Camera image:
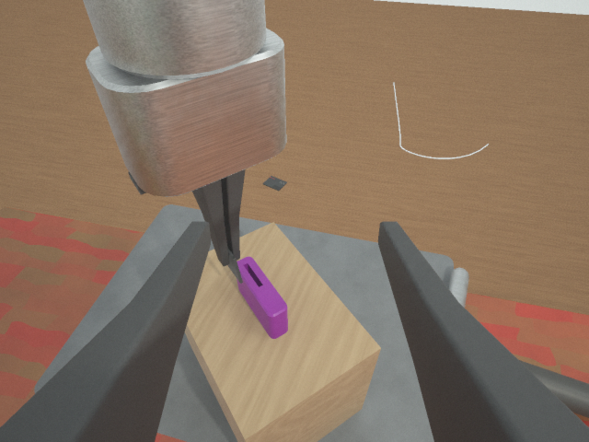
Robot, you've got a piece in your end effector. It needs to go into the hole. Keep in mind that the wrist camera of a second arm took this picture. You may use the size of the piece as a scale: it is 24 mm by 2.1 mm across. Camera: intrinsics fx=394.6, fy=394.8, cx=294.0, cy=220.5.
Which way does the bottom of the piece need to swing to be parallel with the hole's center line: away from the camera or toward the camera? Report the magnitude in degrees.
3° toward

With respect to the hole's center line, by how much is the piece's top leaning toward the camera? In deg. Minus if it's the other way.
3
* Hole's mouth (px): (253, 274)
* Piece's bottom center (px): (234, 272)
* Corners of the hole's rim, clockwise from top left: (243, 265), (247, 263), (263, 285), (258, 287)
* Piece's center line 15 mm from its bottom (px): (230, 261)
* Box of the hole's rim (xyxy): [243, 263, 263, 287]
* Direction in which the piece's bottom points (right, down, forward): [0.06, 0.65, 0.76]
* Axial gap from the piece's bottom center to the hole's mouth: 6 mm
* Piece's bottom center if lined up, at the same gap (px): (252, 270)
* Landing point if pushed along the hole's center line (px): (235, 277)
